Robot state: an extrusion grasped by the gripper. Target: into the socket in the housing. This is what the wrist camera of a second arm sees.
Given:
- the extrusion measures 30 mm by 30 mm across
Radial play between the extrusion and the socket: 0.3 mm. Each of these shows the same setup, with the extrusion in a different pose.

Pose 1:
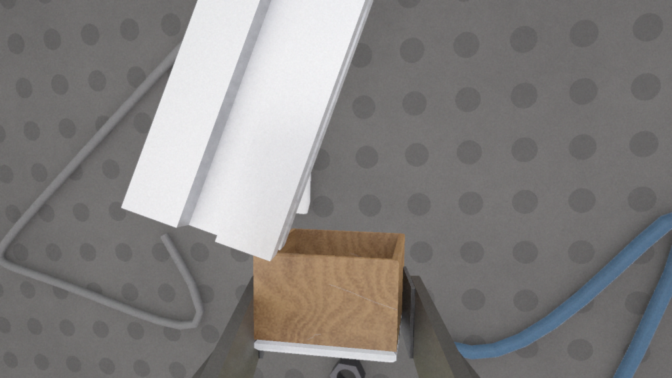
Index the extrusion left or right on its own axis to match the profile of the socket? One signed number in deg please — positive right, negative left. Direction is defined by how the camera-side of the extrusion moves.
-10
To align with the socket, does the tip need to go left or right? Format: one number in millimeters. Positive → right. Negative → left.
29.3
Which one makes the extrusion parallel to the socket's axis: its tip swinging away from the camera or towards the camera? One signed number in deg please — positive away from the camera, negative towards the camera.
4
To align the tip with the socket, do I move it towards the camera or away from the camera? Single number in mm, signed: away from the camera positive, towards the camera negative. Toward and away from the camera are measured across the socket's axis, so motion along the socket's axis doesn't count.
17.0
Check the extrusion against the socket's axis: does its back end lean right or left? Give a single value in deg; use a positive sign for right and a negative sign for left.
20
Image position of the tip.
[214, 229]

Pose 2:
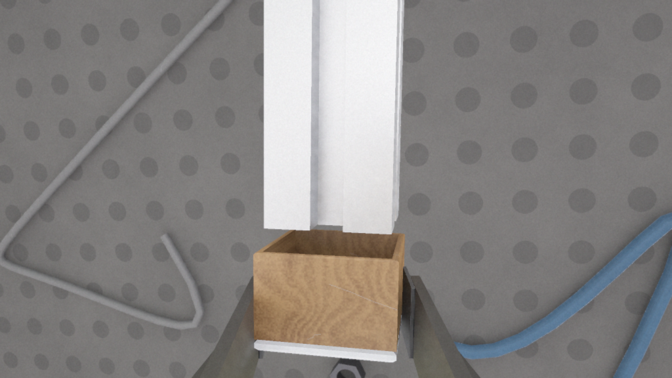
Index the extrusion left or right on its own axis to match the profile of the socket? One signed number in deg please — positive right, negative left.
0
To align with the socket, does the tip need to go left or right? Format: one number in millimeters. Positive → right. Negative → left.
0.0
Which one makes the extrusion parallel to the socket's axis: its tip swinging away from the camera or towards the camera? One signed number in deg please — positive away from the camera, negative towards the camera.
0
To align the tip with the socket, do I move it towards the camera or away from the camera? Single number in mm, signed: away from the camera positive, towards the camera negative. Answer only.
0.0
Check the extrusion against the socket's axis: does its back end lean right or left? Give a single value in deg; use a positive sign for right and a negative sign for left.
0
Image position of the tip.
[337, 221]

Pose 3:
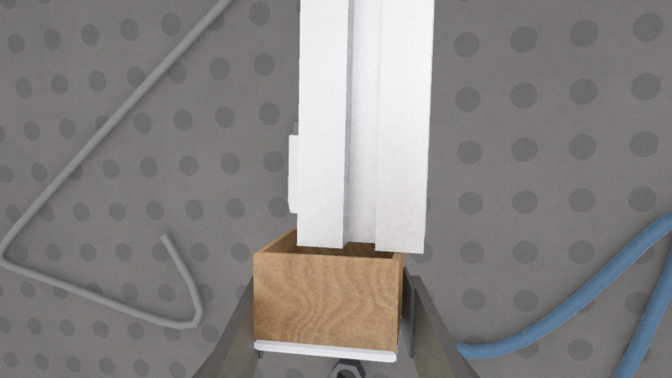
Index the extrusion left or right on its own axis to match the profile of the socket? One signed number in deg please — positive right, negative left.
1
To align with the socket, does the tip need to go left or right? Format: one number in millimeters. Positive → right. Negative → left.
-7.8
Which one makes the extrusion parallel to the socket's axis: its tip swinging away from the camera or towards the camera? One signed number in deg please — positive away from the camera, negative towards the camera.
0
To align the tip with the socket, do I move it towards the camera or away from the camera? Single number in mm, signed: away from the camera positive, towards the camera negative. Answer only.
-1.9
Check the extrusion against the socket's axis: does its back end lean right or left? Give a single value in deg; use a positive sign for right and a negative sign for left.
0
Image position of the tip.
[366, 237]
